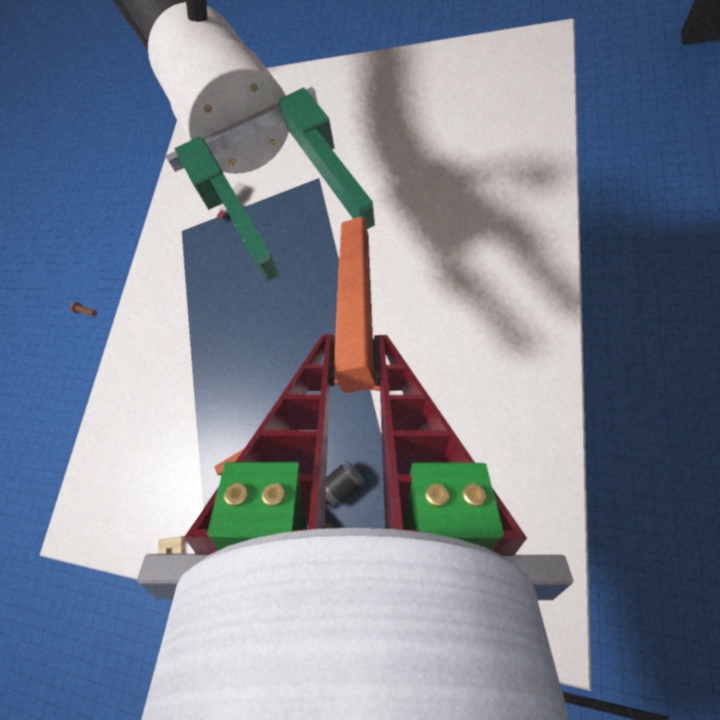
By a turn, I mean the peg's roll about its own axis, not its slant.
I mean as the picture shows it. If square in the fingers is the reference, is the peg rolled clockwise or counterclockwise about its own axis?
counterclockwise

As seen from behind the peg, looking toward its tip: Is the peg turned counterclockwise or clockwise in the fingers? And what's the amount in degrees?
counterclockwise, 17 degrees

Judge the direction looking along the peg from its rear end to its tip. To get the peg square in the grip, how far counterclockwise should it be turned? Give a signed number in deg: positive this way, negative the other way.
-17

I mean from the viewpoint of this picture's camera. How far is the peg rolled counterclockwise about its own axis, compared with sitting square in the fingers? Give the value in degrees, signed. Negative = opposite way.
17
